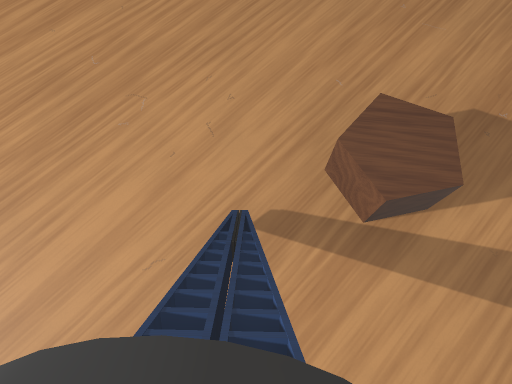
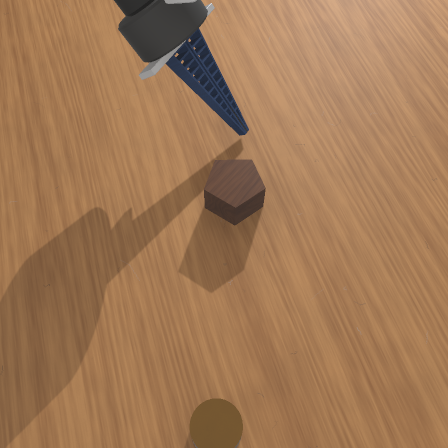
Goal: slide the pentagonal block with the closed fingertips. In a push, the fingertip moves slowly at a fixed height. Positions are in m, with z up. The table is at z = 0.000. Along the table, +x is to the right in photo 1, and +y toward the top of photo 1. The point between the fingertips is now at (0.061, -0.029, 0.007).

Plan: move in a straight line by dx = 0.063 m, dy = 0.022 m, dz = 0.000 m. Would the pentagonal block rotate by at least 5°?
No.

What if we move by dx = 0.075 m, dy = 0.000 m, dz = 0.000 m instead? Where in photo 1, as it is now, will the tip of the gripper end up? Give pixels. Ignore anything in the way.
(389, 218)
